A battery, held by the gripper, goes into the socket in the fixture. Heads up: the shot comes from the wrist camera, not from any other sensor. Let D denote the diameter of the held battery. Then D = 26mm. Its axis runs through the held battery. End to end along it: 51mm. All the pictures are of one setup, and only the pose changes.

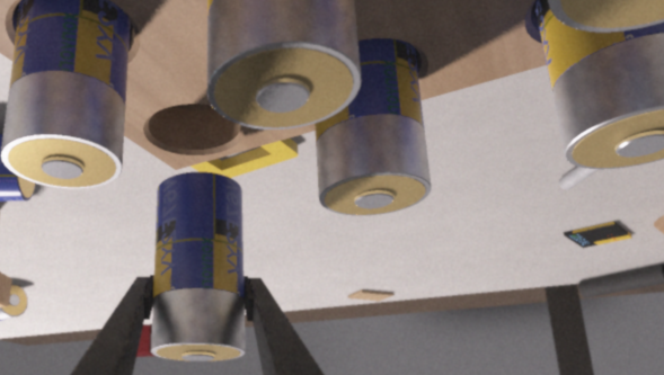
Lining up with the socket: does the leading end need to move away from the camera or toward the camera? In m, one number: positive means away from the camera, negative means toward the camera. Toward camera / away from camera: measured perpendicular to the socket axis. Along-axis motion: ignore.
-0.005
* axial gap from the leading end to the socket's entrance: 0.018 m

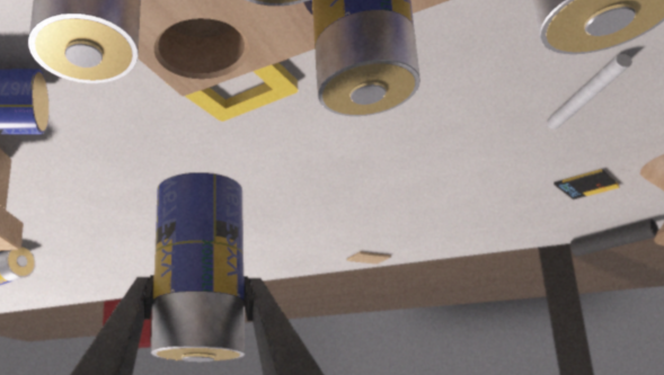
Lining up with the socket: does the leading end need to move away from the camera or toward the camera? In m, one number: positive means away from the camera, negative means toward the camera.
0.000
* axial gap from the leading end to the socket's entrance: 0.050 m

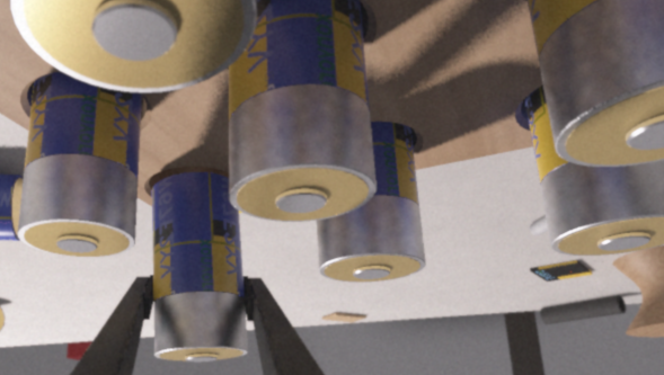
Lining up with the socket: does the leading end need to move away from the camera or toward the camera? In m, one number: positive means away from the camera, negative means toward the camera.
+0.006
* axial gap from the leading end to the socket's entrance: 0.003 m

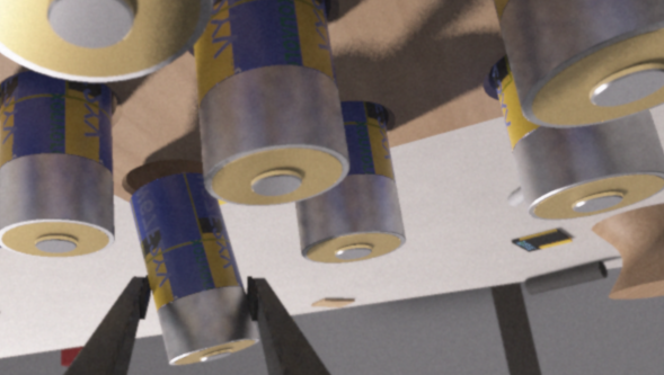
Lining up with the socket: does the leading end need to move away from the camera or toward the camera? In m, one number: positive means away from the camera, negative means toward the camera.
+0.005
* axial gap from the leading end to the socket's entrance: 0.006 m

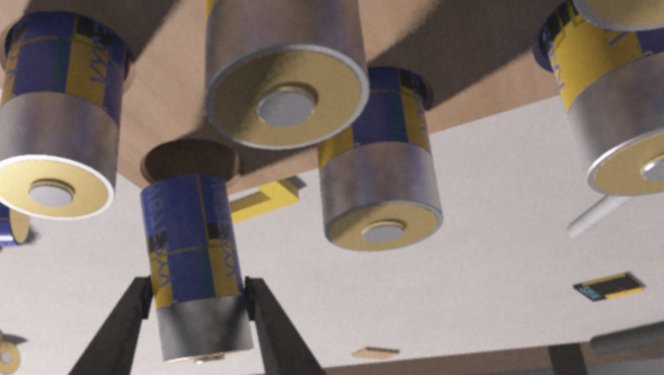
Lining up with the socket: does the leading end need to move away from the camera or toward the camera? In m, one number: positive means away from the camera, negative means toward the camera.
-0.003
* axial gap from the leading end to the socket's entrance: 0.005 m

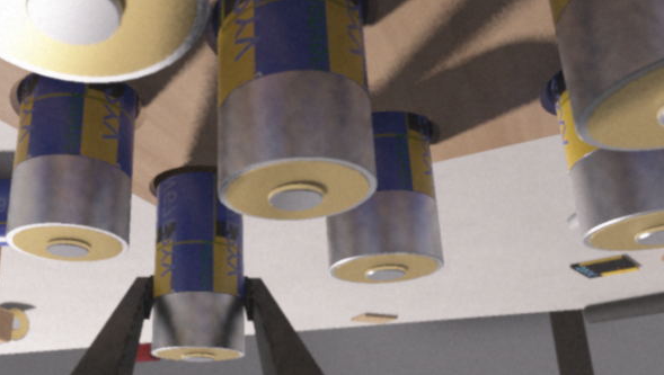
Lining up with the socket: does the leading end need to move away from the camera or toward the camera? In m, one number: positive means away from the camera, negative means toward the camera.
-0.001
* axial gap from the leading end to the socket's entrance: 0.000 m

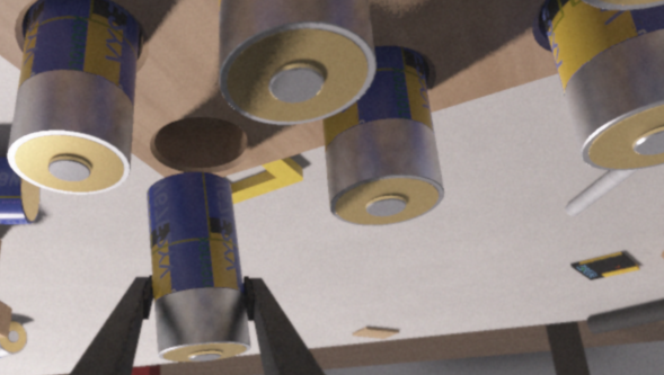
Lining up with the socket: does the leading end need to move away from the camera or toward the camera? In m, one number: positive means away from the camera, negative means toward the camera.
-0.005
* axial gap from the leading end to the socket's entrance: 0.013 m

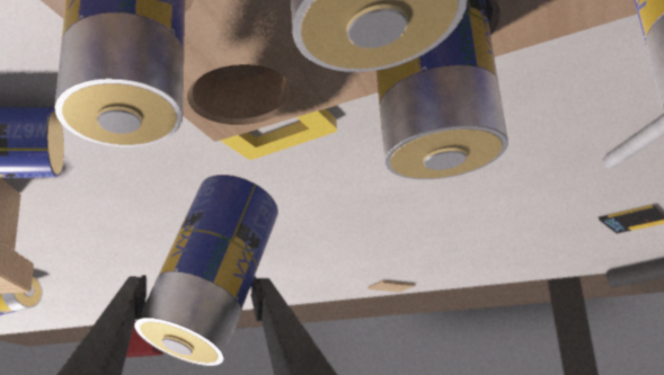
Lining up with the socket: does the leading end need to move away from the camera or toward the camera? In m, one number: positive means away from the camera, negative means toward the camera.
-0.019
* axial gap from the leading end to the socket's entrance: 0.025 m
